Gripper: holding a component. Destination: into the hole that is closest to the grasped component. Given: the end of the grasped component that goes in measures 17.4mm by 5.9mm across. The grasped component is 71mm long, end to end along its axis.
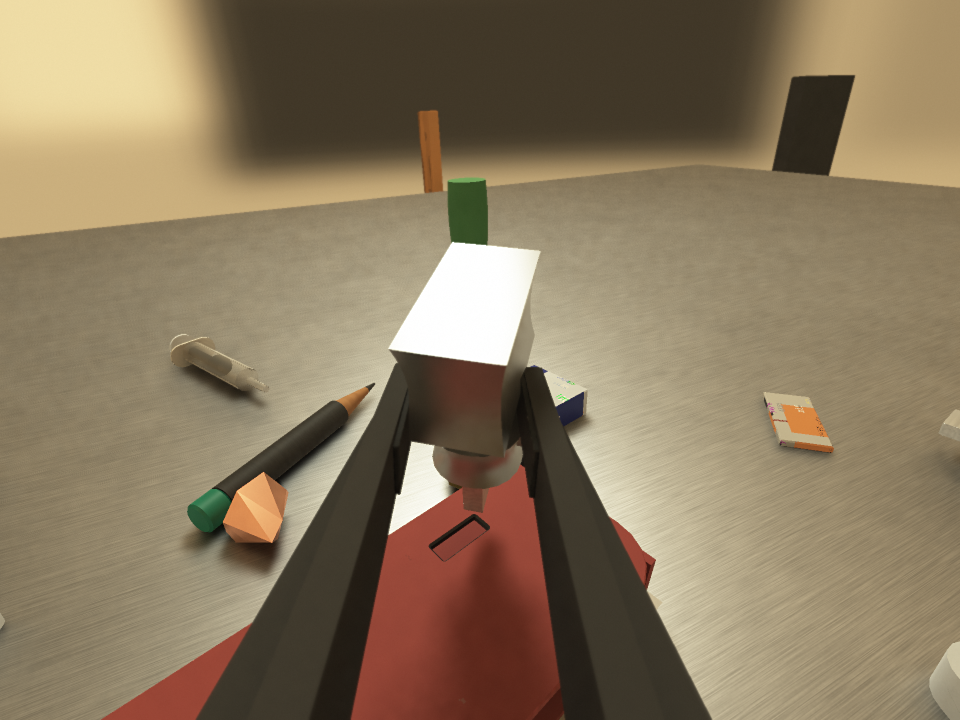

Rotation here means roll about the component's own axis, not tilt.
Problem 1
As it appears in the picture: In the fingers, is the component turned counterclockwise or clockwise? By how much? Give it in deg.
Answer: 13° clockwise
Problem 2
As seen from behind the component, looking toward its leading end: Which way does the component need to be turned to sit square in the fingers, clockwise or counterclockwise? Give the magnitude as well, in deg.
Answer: 13° counterclockwise
